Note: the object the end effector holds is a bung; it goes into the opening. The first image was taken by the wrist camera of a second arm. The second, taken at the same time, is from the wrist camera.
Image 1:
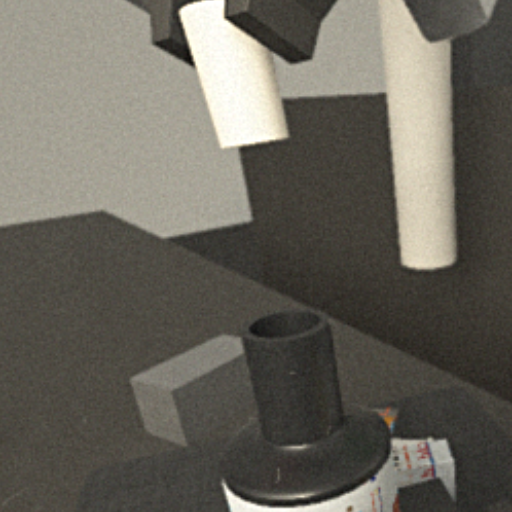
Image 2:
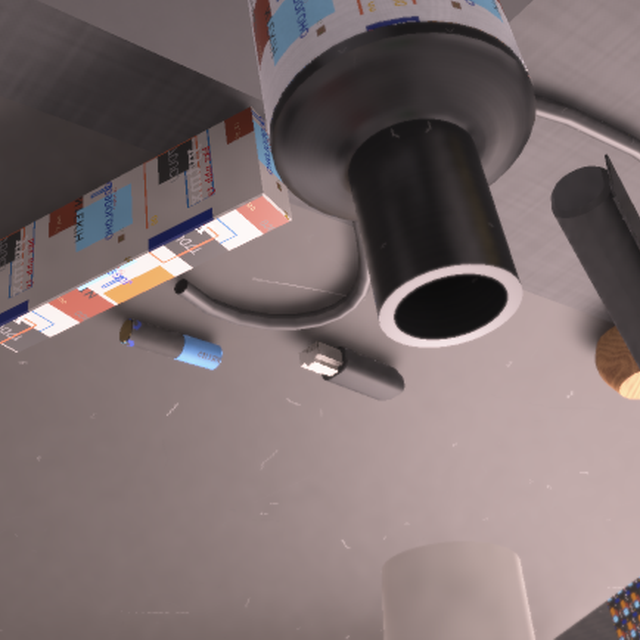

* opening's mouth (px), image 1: (285, 323)
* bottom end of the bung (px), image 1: (255, 142)
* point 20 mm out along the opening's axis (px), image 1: (271, 251)
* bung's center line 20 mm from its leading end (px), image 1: (234, 57)
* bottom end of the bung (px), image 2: (450, 567)
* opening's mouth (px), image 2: (450, 308)
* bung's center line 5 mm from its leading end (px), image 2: (455, 607)
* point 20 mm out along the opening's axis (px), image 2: (480, 417)
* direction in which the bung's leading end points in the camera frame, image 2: [-0.04, -0.78, 0.63]
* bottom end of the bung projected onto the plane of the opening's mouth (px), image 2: (385, 277)
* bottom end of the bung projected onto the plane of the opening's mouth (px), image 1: (285, 304)
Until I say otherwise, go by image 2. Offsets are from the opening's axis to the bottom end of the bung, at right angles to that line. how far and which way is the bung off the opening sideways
8.9 mm left
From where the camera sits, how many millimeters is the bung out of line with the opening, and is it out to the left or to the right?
8.9 mm, to the left
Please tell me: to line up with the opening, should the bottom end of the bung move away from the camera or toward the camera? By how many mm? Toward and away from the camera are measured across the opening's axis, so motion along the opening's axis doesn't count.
13.0 mm away
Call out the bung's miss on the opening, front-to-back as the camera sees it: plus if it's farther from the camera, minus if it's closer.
-13.0 mm
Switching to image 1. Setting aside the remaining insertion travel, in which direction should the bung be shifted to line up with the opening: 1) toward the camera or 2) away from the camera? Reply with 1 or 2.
1
